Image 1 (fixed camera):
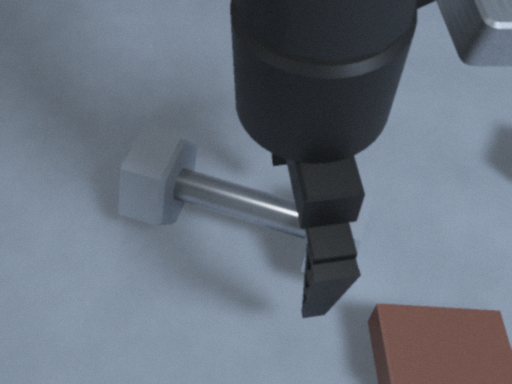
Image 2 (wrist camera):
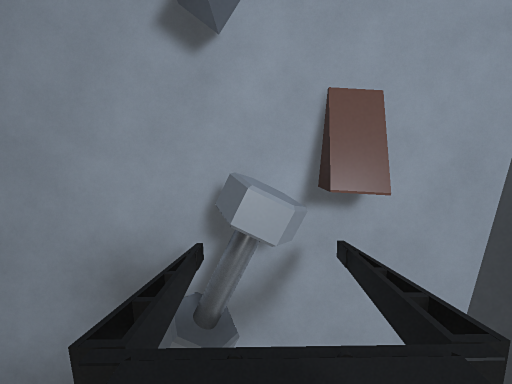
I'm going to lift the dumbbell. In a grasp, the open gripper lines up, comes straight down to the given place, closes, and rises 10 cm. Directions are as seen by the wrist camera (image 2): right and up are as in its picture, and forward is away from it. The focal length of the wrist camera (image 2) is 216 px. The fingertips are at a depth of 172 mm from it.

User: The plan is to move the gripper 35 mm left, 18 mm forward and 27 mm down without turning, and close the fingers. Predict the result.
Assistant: It slips out of the fingers as they lift.

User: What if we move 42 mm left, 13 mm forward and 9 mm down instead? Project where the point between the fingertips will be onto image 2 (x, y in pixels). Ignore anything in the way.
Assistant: (220, 256)

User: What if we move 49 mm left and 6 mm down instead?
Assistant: (207, 257)

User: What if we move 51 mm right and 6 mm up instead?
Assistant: (333, 243)

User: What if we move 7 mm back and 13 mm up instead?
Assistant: (270, 235)

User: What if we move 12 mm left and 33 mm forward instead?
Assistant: (255, 240)

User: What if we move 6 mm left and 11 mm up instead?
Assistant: (262, 235)
